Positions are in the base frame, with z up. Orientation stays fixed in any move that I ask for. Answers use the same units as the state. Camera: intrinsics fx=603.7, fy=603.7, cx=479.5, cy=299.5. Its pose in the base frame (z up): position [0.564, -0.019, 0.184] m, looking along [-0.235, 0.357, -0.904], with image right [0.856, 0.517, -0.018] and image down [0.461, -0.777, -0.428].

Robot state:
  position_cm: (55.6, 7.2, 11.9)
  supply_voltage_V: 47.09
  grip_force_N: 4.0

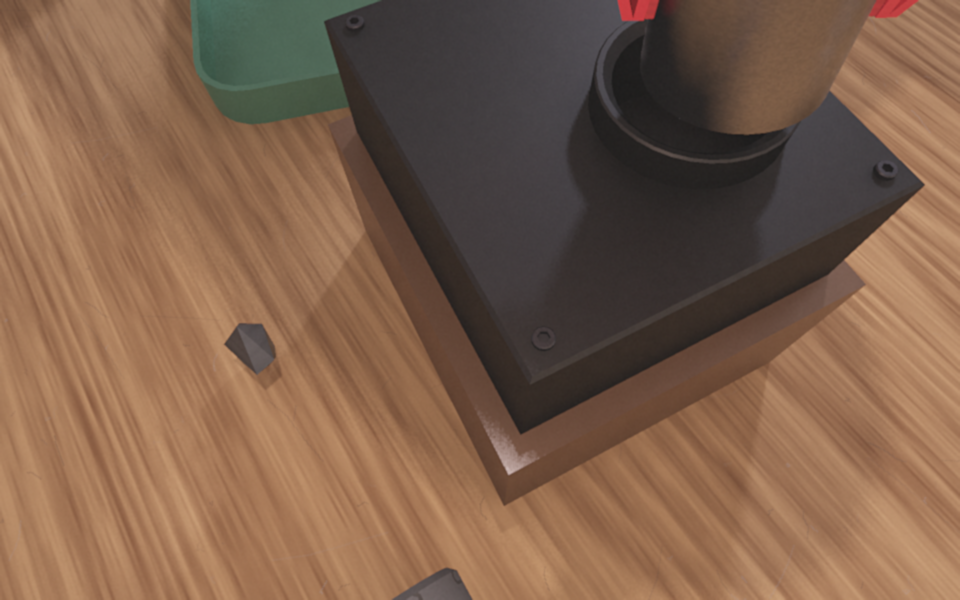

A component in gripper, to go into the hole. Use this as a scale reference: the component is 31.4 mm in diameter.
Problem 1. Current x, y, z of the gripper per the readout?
(55.6, 7.2, 11.9)
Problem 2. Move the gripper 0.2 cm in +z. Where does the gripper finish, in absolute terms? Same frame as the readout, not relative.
(55.6, 7.2, 12.1)
